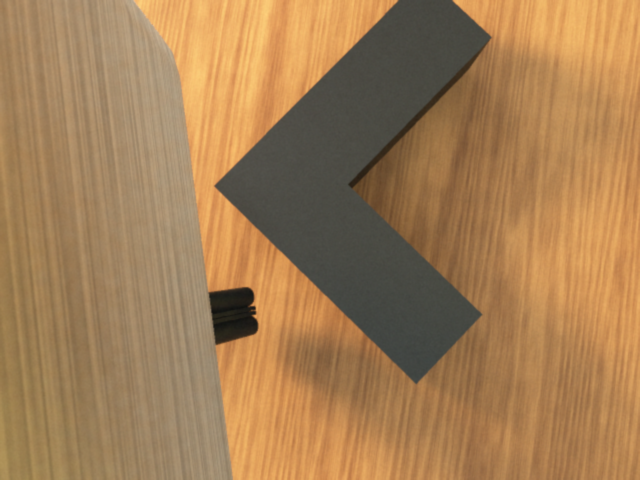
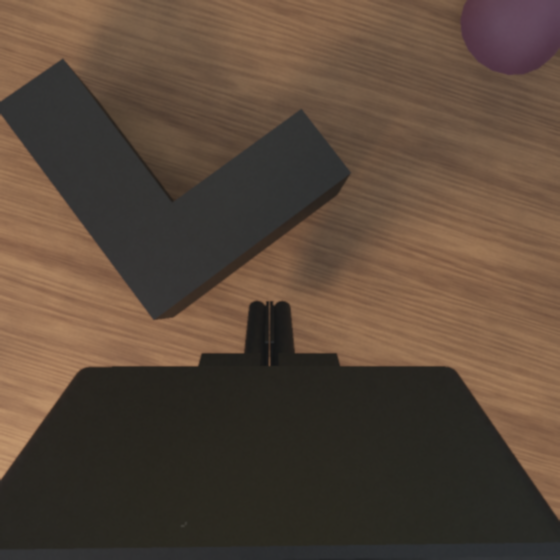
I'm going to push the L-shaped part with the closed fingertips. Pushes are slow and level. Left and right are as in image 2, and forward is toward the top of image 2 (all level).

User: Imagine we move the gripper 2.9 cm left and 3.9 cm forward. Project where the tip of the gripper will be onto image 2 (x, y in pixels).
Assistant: (194, 223)

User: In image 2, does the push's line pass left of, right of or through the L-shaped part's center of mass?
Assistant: Through it

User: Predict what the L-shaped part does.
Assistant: It slides along with almost no turn.
